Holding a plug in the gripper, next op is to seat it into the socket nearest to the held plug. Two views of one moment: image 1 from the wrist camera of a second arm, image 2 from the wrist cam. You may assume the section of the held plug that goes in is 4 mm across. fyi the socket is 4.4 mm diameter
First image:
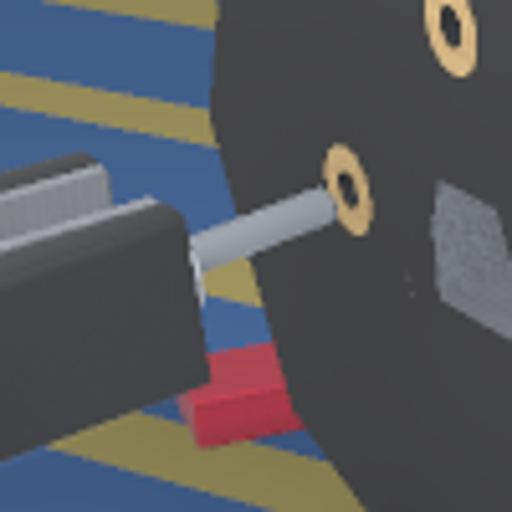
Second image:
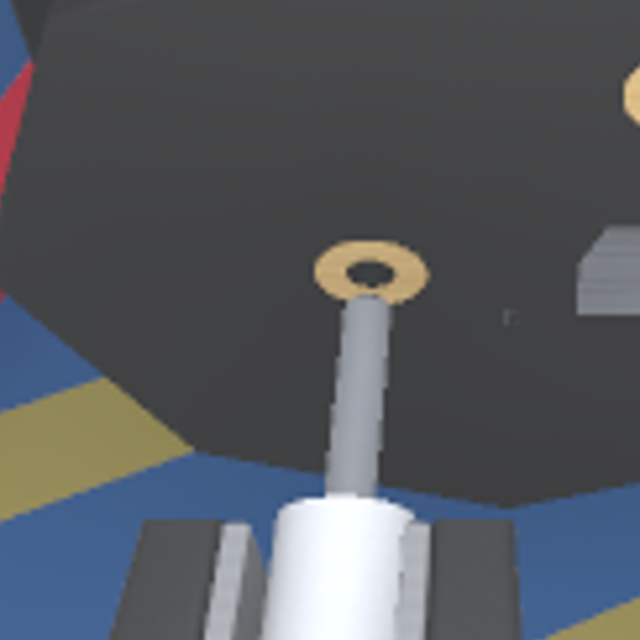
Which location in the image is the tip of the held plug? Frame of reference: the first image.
(331, 202)

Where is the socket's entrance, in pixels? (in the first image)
(348, 190)

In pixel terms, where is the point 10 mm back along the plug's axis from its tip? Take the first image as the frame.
(247, 235)

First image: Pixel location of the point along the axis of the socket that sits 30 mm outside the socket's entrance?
(88, 263)

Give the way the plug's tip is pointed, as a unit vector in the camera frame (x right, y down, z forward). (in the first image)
[0.82, -0.32, 0.47]

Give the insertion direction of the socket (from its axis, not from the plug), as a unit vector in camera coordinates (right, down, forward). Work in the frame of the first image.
[0.83, -0.23, 0.50]

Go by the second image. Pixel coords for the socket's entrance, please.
(371, 273)

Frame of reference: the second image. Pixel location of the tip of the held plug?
(368, 301)

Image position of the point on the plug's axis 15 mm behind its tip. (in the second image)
(351, 480)

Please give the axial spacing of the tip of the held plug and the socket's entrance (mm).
2.2

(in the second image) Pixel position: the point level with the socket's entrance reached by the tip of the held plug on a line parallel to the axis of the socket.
(371, 279)

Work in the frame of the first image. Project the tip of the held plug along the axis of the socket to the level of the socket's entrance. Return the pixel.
(348, 197)

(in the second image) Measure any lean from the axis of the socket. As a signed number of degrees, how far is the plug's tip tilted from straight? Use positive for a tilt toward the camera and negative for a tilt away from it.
+6°

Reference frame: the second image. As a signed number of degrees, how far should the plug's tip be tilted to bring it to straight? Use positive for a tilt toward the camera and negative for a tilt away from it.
-6°

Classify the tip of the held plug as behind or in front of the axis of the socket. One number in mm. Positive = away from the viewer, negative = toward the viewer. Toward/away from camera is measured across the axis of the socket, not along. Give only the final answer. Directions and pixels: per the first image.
+0.4
